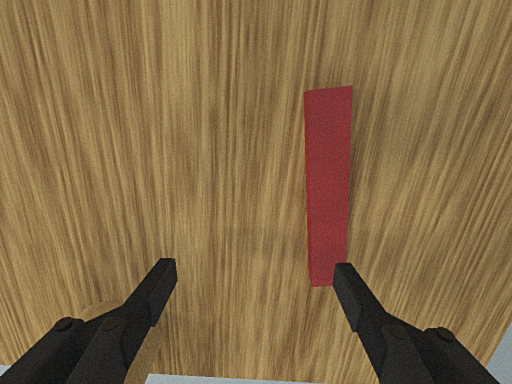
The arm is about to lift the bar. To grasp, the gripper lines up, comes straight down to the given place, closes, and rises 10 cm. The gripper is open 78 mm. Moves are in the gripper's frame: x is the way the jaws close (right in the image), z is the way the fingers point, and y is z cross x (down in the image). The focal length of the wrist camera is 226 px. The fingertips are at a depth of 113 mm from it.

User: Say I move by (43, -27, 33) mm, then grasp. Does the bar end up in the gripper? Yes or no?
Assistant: Yes

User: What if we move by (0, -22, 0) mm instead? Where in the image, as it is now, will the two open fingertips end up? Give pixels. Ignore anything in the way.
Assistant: (172, 230) and (339, 234)

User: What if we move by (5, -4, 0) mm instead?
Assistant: (187, 263) and (345, 267)

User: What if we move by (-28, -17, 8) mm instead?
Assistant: (123, 229) and (277, 233)
